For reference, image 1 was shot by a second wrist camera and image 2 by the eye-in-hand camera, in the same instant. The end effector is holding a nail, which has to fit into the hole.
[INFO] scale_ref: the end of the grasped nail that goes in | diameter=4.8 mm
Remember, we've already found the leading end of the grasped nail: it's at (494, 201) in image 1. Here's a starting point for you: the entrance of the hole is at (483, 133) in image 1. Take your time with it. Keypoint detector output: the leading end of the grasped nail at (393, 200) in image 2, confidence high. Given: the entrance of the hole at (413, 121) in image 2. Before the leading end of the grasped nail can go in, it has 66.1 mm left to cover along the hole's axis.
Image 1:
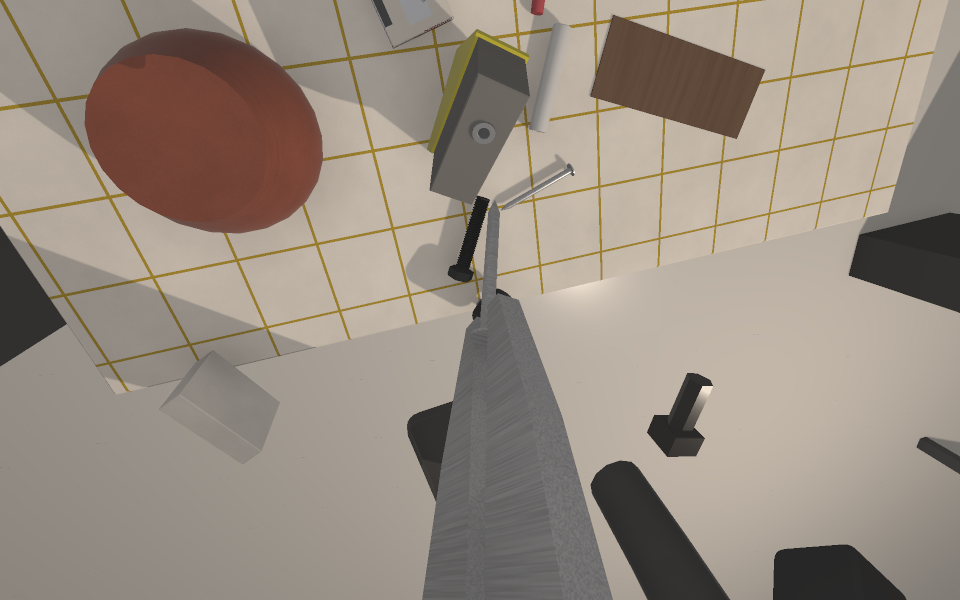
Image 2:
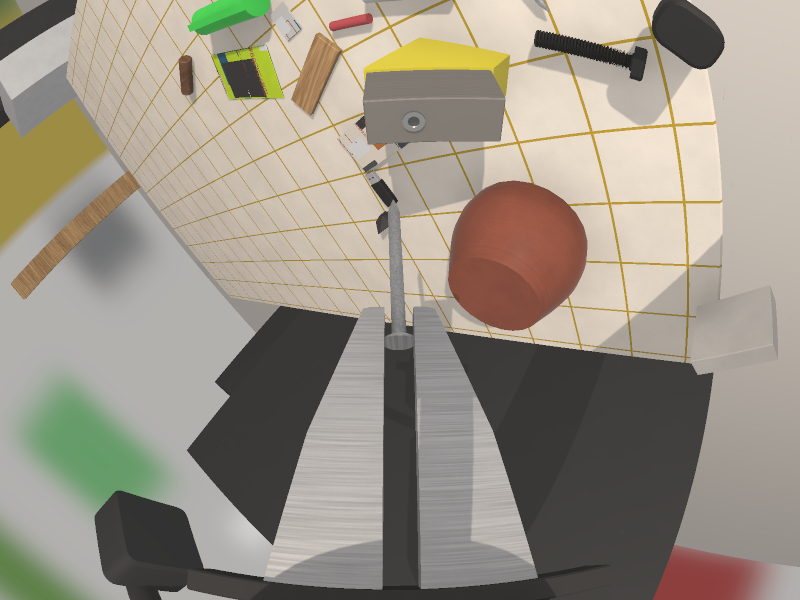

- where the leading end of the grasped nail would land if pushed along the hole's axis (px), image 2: (392, 122)
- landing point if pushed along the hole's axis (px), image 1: (492, 115)
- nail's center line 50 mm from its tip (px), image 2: (397, 301)
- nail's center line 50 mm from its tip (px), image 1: (488, 298)
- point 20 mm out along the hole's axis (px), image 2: (415, 141)
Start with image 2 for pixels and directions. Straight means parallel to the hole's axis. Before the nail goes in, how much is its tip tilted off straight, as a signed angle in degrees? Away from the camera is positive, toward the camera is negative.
-3°
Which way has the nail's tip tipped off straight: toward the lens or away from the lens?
Toward the lens, by 3°.
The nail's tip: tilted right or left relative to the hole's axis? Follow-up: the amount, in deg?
left, 1°
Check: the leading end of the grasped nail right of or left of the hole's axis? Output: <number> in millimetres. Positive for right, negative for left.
-11.3
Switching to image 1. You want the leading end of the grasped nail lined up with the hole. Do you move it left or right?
left
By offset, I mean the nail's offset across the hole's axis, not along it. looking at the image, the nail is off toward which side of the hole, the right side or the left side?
the right side
